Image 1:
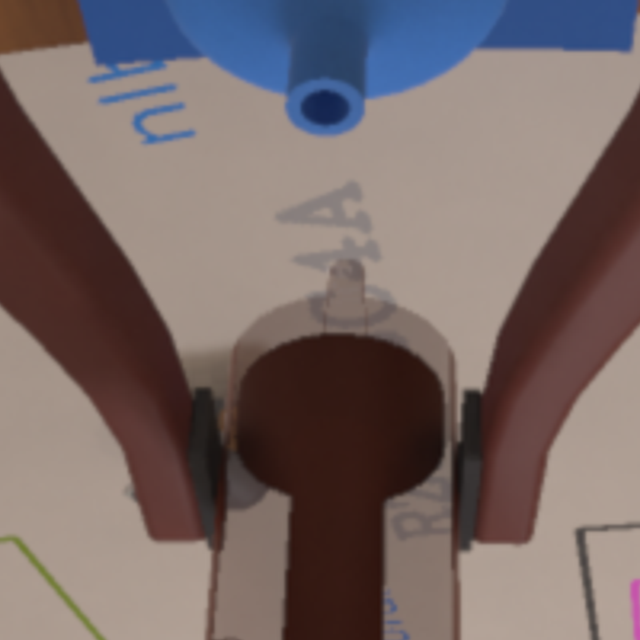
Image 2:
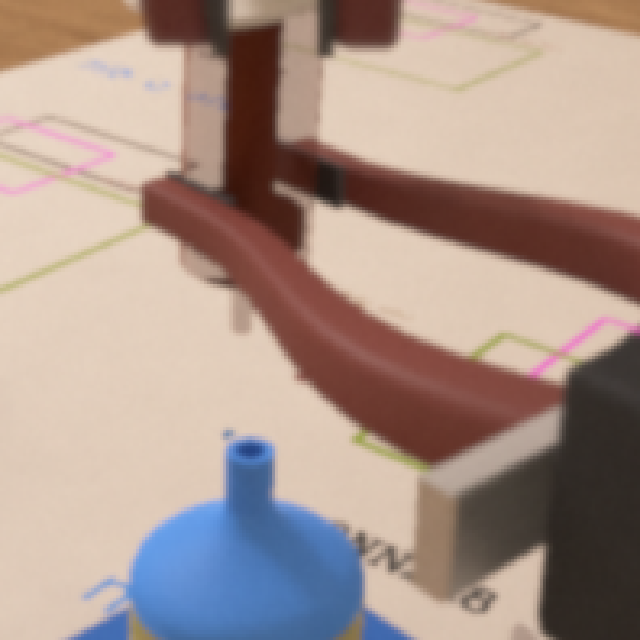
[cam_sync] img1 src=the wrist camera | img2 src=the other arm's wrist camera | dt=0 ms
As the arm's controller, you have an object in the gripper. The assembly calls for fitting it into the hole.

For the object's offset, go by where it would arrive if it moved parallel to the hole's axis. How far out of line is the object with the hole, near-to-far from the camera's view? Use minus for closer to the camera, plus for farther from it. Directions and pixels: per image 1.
-1.1 mm
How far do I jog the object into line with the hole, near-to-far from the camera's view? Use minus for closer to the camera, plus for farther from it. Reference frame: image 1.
+1.1 mm
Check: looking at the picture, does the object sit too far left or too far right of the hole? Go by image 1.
Too far right
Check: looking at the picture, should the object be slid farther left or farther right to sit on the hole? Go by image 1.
Farther left
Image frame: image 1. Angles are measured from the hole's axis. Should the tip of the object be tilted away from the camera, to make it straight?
No
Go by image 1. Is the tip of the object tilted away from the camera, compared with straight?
Yes
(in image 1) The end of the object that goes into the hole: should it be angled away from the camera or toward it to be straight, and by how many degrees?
Toward the camera, 2.5°
